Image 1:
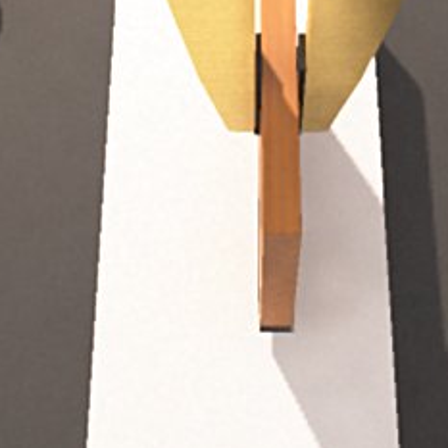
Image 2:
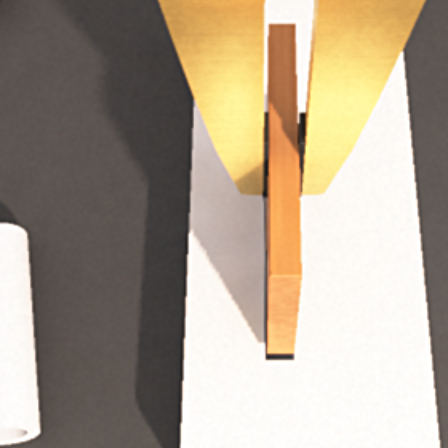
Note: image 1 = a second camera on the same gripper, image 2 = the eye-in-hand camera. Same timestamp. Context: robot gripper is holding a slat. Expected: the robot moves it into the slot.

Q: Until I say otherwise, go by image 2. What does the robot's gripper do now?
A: It's lined up and straight, so guide it straight in.
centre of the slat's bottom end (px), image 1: (274, 181)
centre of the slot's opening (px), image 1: (274, 187)
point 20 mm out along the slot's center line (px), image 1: (277, 138)
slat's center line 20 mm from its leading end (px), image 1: (276, 131)
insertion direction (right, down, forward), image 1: [0.00, 0.48, 0.88]
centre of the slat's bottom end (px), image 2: (279, 234)
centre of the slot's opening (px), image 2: (278, 240)
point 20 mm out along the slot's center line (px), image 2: (280, 198)
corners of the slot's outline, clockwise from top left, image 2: (264, 135), (289, 135), (294, 359), (265, 359)
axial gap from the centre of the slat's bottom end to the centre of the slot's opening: 0.0029 m
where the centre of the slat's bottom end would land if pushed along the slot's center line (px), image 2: (279, 239)
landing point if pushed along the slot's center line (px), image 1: (273, 188)
